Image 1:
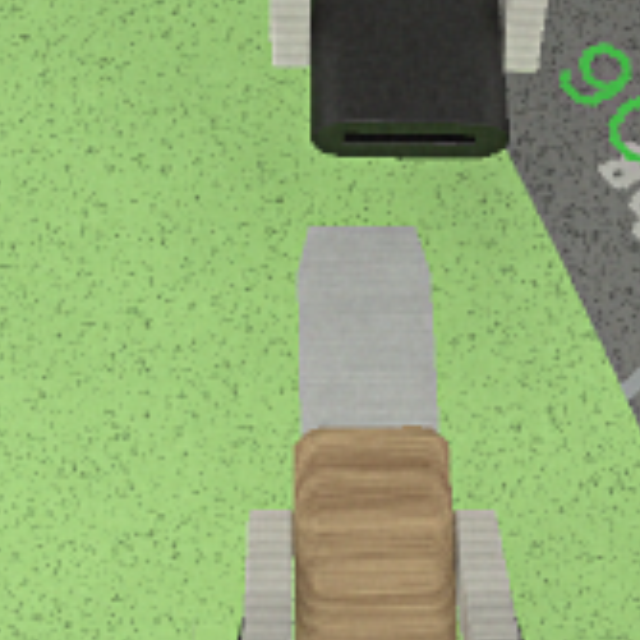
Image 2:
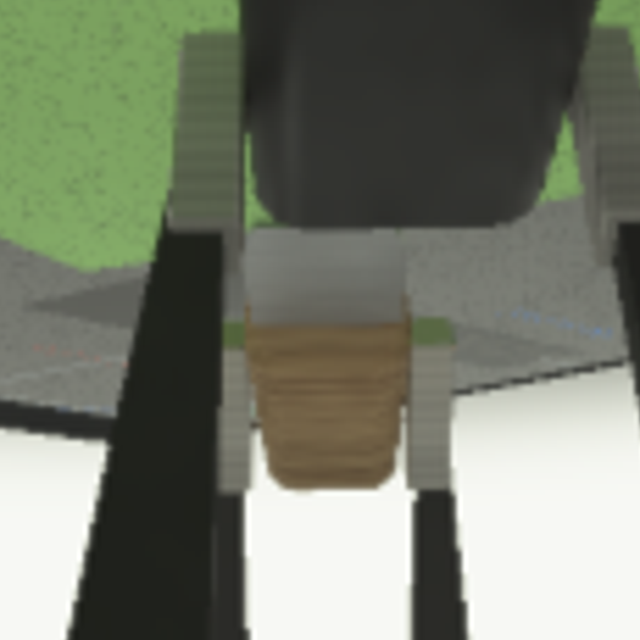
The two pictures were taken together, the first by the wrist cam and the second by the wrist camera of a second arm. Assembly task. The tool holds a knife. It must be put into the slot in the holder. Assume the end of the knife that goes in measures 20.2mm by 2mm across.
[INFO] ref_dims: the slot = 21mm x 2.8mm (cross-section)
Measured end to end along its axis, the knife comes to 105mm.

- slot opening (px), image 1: (409, 139)
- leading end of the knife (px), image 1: (361, 227)
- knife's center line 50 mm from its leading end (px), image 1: (373, 547)
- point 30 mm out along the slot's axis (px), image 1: (416, 314)
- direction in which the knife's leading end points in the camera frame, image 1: [-0.02, -0.97, 0.23]
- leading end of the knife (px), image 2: (323, 223)
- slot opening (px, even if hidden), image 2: (396, 182)
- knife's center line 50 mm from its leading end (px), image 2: (328, 356)
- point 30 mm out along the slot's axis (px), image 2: (386, 278)
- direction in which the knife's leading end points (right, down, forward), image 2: [-0.04, -0.51, -0.86]
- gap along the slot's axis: 15.1 mm
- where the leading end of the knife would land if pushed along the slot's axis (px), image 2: (324, 171)
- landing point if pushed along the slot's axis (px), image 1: (359, 142)

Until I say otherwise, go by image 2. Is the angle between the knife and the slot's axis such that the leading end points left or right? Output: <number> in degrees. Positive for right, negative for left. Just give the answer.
-1.1

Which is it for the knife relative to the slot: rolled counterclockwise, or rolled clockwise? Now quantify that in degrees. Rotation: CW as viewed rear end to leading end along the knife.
0.0°

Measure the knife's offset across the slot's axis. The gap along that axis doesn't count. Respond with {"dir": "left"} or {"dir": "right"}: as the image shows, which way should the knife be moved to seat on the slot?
{"dir": "right"}

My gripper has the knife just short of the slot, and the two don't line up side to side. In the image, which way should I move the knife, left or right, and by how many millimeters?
Right, 7.9 mm

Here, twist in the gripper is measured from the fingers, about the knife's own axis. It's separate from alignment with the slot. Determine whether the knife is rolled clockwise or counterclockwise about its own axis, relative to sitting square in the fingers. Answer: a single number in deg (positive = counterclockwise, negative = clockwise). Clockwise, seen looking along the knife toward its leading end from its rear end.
0.0

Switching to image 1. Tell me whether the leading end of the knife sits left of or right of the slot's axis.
left

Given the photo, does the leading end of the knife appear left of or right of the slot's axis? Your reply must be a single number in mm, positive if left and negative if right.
7.9
